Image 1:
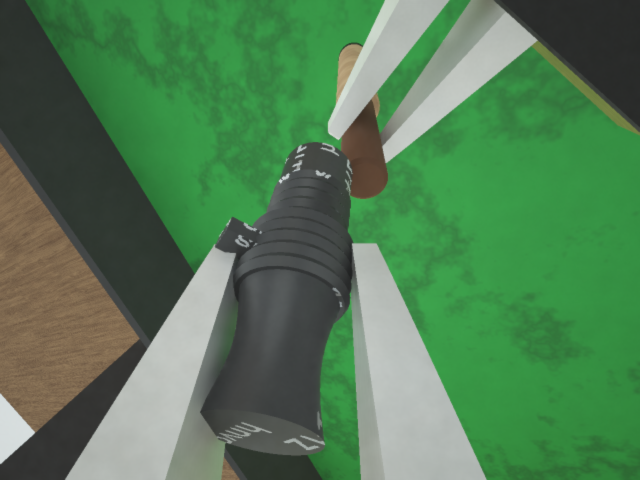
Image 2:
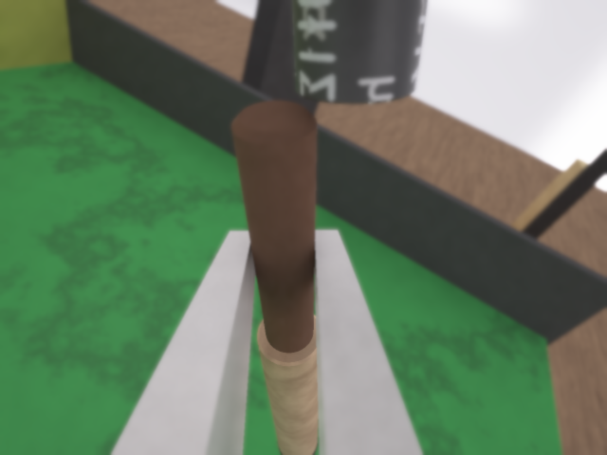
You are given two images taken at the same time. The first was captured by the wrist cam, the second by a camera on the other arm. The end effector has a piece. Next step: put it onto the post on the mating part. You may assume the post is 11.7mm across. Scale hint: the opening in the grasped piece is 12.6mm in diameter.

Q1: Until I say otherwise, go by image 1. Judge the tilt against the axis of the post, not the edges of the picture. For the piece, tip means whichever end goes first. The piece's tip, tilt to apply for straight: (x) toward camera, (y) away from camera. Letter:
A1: y
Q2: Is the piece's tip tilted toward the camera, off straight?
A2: Yes.
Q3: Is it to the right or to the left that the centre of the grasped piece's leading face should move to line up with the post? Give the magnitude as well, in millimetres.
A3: right, 11.0 mm
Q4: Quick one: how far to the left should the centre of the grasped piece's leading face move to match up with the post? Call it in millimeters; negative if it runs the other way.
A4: -11.0
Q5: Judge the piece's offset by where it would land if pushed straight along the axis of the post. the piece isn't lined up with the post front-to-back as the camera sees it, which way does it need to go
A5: back, away from the camera
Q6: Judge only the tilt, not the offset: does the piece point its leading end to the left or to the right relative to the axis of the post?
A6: right
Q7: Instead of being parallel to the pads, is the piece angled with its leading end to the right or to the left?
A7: right
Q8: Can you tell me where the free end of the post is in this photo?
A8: (364, 180)
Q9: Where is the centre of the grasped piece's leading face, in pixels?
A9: (318, 171)
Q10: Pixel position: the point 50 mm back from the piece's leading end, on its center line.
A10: (270, 381)
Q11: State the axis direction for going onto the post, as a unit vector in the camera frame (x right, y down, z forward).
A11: [0.07, -0.59, 0.80]
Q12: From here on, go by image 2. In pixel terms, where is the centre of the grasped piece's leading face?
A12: (354, 89)
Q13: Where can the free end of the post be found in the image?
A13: (273, 114)
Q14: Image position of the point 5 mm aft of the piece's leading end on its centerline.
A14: (356, 49)
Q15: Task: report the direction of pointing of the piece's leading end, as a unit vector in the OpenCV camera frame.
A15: [0.04, 0.84, 0.54]
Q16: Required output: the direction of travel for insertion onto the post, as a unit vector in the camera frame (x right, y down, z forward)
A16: [0.02, 0.74, 0.67]
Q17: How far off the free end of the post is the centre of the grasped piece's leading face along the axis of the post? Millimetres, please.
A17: 1.8 mm
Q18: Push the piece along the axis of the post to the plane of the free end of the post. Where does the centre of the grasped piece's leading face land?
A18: (353, 102)
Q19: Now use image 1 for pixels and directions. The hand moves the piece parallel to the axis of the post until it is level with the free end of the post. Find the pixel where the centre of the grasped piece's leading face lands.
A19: (319, 168)
